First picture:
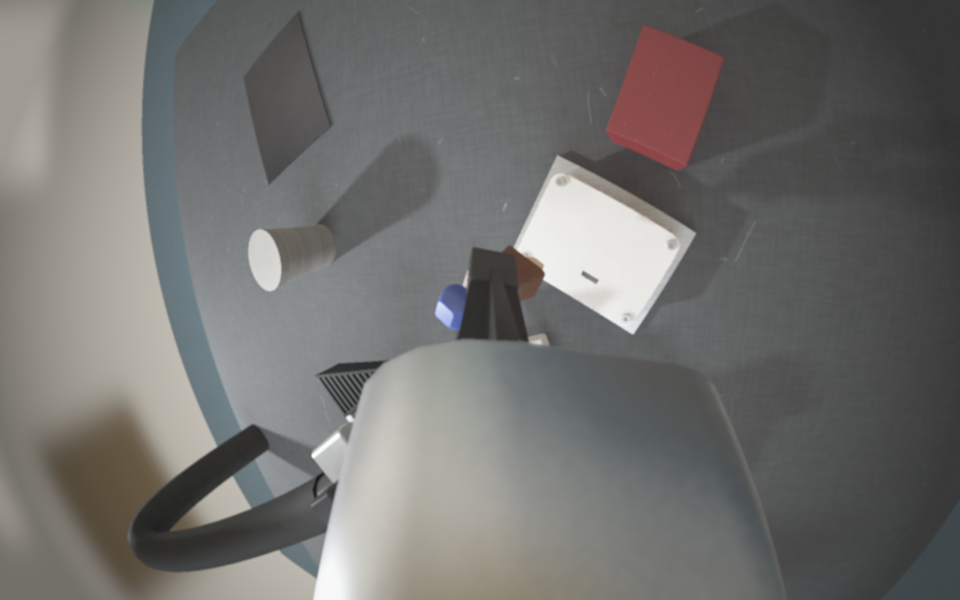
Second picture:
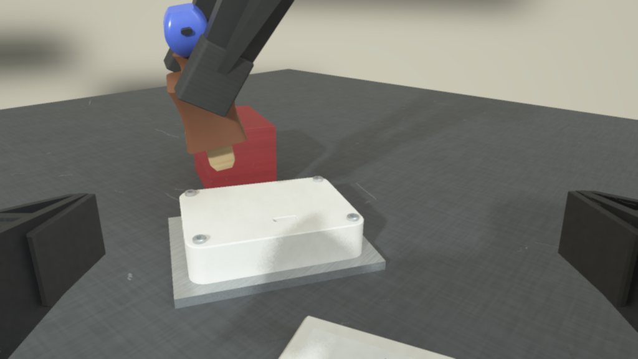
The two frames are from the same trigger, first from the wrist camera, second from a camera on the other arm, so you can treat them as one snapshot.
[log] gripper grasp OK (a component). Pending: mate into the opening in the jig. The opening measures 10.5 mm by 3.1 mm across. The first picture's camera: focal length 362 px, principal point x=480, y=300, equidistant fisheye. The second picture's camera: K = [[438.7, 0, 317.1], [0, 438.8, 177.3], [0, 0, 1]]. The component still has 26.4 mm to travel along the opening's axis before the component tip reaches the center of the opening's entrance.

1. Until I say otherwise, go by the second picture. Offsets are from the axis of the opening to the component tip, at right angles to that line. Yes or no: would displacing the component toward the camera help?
No
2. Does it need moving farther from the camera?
Yes.
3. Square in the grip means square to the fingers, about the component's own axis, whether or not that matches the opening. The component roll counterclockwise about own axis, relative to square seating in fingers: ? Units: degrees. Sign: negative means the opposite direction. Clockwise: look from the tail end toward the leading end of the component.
-6.1
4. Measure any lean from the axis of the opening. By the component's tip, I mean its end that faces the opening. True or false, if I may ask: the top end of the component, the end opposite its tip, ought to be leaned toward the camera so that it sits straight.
False
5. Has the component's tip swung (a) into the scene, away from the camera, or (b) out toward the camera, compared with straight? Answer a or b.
a
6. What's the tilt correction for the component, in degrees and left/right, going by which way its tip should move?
8.3° left
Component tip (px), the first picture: x=538, y=261
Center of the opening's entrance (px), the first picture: x=589, y=277
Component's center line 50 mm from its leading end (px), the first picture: x=470, y=299
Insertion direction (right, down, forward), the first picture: [0.41, -0.29, 0.86]
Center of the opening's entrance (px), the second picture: x=284, y=218
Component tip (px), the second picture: x=224, y=168
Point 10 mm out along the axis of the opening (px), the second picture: x=284, y=198
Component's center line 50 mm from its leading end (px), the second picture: x=192, y=51
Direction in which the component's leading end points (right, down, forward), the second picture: [0.08, 0.77, 0.63]
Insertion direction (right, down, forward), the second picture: [-0.02, 0.93, 0.37]
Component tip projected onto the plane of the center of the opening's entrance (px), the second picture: x=227, y=225
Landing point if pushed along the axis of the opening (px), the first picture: x=551, y=252
